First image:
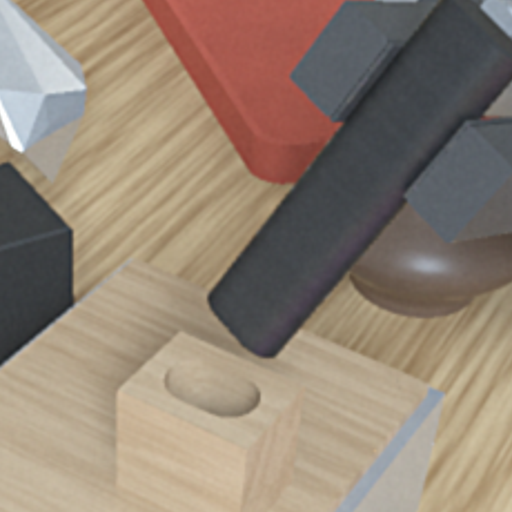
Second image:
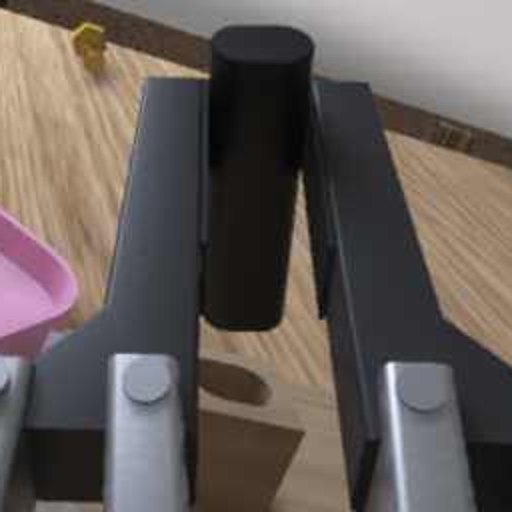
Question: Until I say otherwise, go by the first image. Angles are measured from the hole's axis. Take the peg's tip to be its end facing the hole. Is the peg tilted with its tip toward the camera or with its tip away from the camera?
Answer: It's tilted 5.0° with its tip toward the camera.

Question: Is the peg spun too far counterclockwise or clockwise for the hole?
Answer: Clockwise

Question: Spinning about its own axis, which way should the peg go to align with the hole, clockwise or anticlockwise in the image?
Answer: It should go anticlockwise.

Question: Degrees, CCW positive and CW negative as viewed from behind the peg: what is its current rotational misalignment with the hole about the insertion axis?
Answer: -8.7°

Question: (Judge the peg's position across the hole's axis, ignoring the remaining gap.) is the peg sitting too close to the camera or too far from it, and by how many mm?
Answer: too close to the camera, 1.4 mm

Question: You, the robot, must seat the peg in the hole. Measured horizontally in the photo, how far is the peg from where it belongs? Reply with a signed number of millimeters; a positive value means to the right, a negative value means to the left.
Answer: +3.7 mm

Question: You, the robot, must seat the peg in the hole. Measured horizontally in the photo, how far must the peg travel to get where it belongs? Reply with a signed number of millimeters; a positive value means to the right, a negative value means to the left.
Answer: -3.7 mm

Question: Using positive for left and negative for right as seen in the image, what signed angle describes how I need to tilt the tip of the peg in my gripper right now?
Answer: -29.8°

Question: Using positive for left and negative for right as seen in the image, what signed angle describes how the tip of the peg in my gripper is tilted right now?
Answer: 29.8°

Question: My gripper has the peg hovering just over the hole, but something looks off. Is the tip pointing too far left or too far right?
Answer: Too far left.
